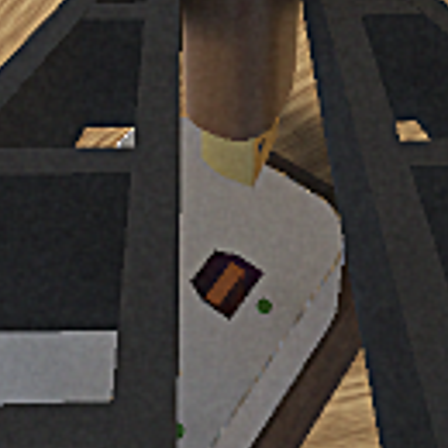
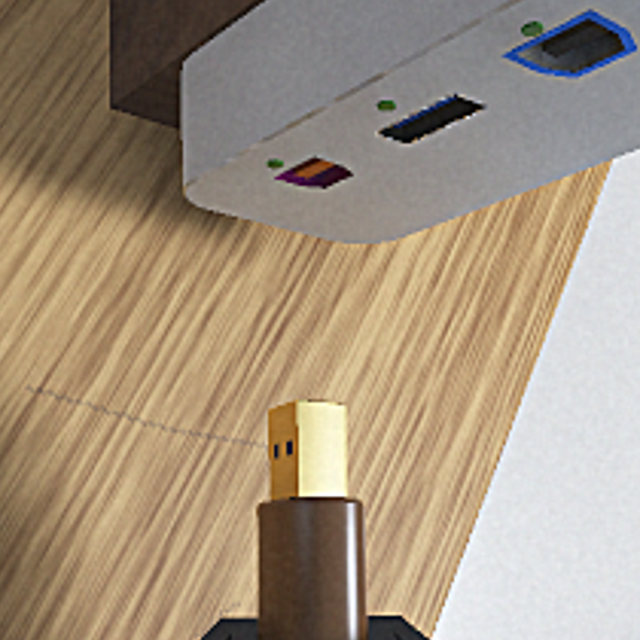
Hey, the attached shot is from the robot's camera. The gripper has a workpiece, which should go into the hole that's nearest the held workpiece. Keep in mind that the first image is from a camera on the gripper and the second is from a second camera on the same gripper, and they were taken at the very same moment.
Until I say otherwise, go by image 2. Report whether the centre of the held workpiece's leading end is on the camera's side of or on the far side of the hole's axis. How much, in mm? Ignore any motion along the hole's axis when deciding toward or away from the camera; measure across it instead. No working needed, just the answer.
Camera's side, 0.1 mm

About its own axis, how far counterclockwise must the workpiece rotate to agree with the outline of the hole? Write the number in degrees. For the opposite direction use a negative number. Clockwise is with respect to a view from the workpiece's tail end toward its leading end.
-11

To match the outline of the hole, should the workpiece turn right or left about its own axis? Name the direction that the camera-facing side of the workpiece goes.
Right

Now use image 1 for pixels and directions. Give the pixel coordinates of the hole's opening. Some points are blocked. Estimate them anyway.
(224, 280)

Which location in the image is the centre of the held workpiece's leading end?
(238, 152)

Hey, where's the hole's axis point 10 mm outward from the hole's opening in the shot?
(225, 240)

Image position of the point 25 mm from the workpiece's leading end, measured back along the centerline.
(241, 17)

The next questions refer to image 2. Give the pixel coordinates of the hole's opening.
(316, 174)

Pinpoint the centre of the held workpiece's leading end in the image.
(308, 405)

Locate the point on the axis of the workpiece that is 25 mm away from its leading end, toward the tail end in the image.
(311, 606)

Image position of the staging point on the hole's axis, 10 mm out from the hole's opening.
(317, 251)

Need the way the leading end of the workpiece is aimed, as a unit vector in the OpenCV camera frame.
[-0.01, -1.00, 0.09]

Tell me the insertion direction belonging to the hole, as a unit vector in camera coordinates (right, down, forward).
[-0.01, -1.00, 0.09]

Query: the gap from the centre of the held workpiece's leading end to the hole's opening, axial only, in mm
29.8 mm

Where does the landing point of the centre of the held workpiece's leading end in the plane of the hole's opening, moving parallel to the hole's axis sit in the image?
(305, 174)

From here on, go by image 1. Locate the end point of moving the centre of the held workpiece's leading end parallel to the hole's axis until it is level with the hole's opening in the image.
(234, 280)
